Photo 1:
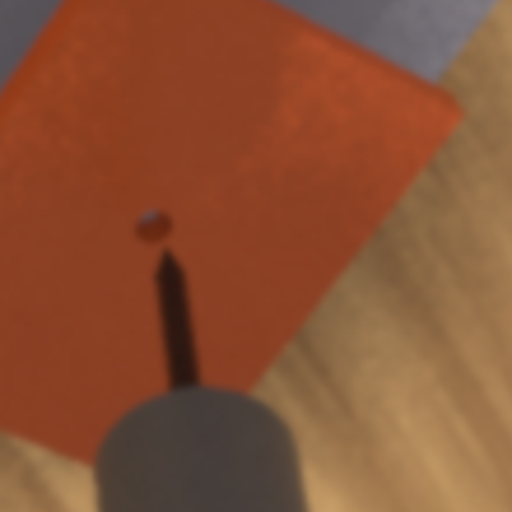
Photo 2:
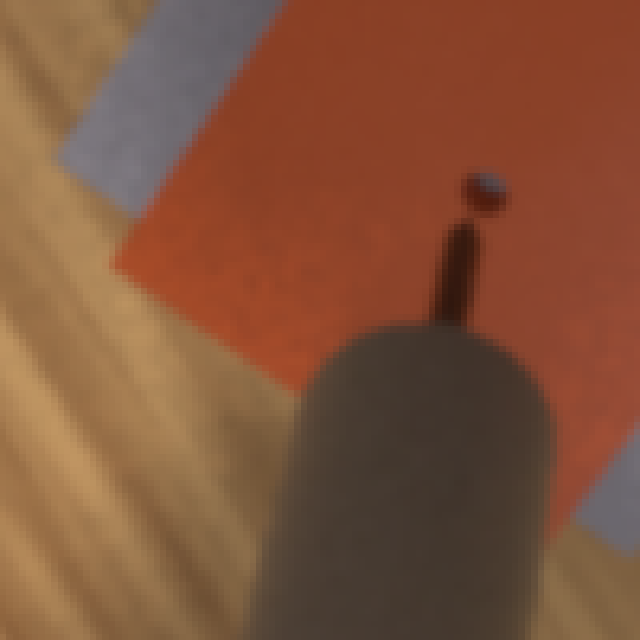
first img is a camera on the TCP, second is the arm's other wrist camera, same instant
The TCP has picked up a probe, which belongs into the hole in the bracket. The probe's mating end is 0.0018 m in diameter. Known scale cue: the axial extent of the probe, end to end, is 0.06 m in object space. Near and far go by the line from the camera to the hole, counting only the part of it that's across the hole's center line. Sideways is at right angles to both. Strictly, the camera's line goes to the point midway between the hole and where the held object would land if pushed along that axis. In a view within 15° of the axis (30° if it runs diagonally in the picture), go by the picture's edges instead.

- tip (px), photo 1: [166, 249]
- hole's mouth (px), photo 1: [154, 227]
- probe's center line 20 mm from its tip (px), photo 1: [197, 473]
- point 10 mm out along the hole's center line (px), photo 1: [198, 326]
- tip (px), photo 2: [468, 218]
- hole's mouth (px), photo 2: [484, 193]
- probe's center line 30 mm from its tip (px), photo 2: [397, 586]
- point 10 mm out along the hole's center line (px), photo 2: [425, 303]
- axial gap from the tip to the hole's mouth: 2.3 mm
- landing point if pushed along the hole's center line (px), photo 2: [481, 193]
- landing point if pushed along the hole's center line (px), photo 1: [156, 227]

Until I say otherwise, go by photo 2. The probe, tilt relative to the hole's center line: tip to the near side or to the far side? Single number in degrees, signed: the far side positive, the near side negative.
6

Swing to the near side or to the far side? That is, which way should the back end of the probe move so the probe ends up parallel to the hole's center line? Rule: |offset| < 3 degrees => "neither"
far side

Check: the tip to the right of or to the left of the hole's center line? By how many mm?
left, 0.1 mm

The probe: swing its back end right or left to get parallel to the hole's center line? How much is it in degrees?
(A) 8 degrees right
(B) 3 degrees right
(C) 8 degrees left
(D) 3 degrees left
C

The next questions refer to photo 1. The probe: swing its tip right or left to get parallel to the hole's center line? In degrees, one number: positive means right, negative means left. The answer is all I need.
-10
